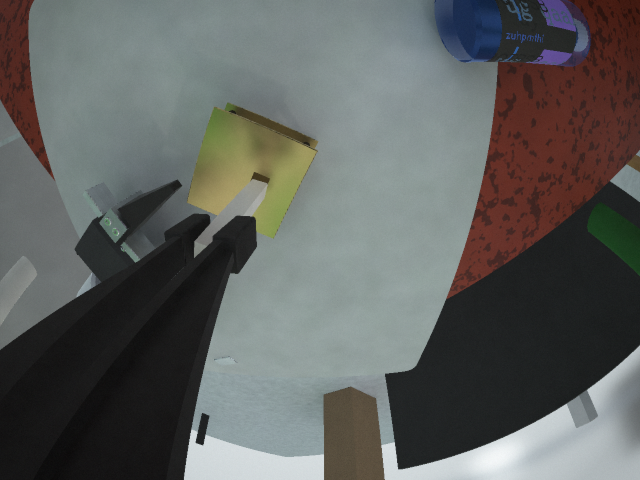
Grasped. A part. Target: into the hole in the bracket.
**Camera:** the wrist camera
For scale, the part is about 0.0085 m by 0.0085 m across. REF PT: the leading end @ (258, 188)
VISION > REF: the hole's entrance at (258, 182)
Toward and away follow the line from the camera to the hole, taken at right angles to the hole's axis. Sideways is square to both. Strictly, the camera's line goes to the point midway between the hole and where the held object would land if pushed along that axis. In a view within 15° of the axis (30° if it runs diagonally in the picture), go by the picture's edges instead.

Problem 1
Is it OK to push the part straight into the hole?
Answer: Not yet. Swing the part's back end 5 deg right, pivoting on its leading end. Twist it 10 deg clockwise, as seen from its back end. Move the part 1.4 mm left and 0.5 mm towards the camera. Then guide it straight in.
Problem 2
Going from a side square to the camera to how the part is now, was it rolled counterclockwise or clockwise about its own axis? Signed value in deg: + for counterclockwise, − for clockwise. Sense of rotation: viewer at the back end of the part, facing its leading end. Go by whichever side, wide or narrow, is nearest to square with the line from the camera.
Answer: 26
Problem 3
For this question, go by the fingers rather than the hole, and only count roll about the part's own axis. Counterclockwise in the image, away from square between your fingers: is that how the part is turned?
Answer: No
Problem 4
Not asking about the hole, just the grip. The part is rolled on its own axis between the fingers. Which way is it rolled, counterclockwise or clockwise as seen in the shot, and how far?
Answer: Clockwise, 15°
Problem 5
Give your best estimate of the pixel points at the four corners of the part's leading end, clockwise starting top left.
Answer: (252, 178), (267, 183), (264, 197), (249, 193)
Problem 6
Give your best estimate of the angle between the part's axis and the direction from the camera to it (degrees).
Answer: 26 deg
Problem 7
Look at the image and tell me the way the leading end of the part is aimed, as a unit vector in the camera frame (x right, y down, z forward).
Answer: [0.06, -0.50, 0.86]
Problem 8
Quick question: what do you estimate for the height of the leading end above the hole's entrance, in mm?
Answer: 5.5 mm
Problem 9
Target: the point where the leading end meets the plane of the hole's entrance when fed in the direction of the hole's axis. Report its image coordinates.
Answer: (260, 184)
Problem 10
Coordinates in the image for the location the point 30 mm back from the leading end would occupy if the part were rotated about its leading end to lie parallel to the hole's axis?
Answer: (244, 216)
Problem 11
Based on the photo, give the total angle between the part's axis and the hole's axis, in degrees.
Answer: 6 deg
